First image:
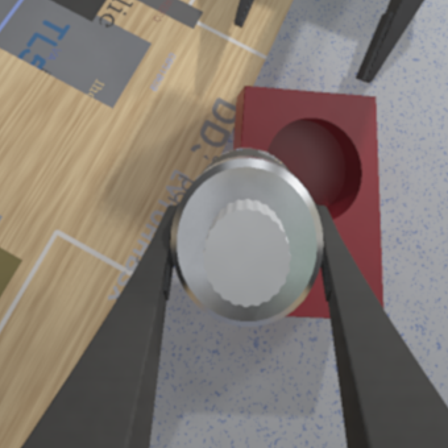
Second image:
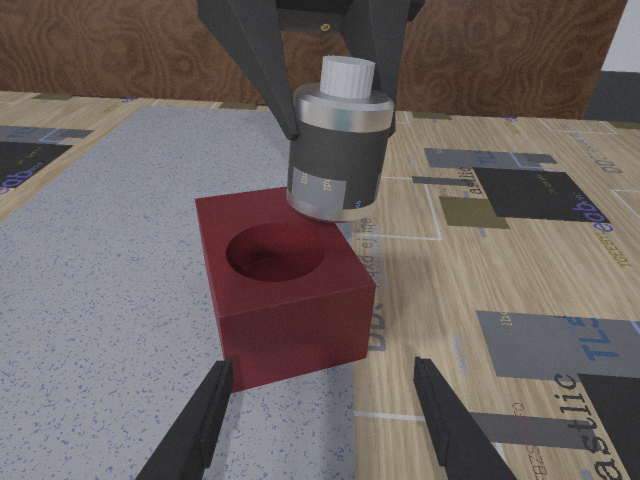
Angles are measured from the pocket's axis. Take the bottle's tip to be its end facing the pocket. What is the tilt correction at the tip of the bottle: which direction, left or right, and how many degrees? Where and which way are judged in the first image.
Left, 6°
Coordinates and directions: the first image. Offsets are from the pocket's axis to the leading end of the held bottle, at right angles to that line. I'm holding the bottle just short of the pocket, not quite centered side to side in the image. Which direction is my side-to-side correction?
Rightward.
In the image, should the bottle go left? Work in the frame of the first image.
No
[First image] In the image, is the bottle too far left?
Yes
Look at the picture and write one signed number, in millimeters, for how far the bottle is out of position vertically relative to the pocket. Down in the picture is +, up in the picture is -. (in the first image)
+11.6 mm
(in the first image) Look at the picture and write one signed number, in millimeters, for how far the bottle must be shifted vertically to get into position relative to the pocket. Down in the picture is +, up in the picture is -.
-11.6 mm
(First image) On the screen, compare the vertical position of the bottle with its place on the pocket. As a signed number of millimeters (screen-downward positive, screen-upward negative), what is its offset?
+11.6 mm
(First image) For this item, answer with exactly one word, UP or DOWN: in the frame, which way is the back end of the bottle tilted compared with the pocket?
DOWN
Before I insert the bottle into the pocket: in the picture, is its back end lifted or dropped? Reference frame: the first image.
Dropped
